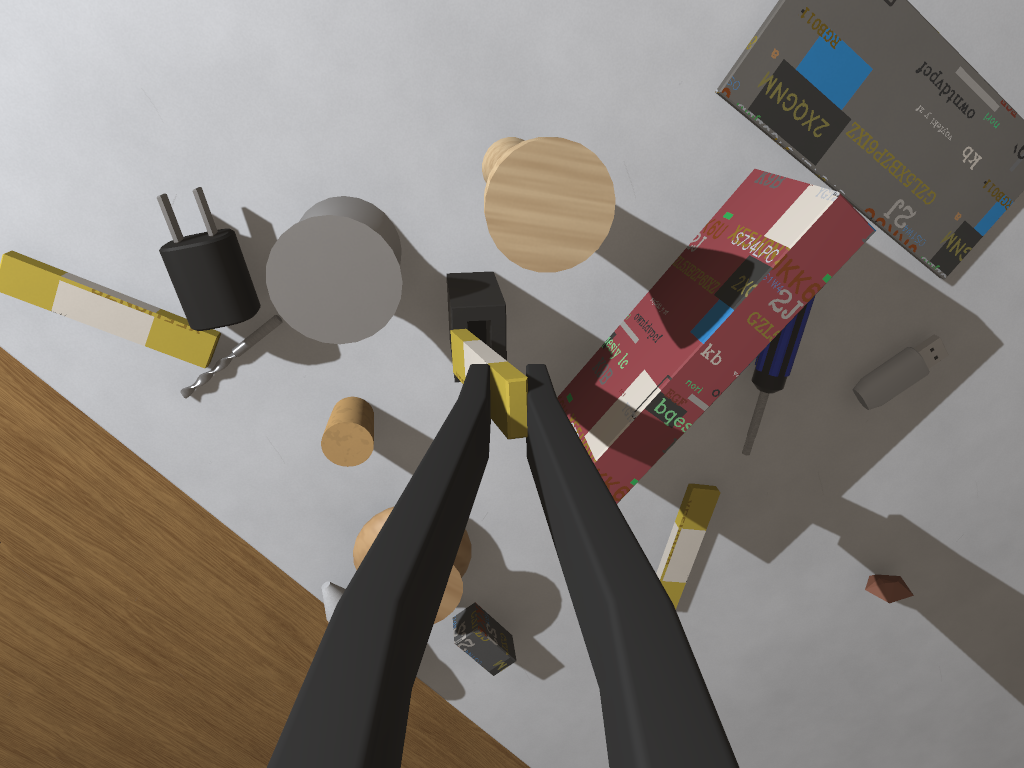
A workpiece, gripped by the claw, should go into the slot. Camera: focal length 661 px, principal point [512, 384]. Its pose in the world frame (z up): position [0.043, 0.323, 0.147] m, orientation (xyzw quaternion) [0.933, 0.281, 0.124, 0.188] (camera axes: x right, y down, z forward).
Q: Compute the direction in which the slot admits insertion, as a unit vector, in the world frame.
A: [0.00, 0.00, -1.00]

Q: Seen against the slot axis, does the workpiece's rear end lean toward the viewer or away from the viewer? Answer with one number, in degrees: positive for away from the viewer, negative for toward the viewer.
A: -10

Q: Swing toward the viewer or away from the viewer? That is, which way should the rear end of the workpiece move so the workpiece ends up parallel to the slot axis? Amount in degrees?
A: Away, 10 deg

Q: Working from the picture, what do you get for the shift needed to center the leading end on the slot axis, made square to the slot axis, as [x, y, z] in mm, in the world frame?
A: [6.3, 4.5, 0.0]

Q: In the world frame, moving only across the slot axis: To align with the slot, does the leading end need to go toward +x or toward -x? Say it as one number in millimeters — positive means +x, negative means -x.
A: 6

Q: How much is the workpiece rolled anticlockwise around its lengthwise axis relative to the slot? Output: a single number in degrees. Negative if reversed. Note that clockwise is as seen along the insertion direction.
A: 0

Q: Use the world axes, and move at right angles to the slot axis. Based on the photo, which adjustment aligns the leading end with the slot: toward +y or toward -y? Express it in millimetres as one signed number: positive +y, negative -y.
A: 5

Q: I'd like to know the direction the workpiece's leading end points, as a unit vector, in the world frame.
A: [0.00, -0.23, -0.97]

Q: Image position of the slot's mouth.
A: [479, 344]

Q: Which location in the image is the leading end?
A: [459, 350]

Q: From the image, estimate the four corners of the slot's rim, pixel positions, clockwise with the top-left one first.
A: [467, 321], [491, 320], [492, 367], [469, 368]

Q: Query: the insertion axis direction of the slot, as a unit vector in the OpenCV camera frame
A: [-0.13, -0.42, 0.90]

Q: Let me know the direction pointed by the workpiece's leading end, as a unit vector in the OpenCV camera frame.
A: [-0.26, -0.23, 0.94]

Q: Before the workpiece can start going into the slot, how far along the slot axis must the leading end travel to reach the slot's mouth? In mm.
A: 4 mm

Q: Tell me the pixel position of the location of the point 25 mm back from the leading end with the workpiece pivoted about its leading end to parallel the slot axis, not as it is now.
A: [463, 379]

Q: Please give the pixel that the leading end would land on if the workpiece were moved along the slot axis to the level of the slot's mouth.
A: [458, 345]
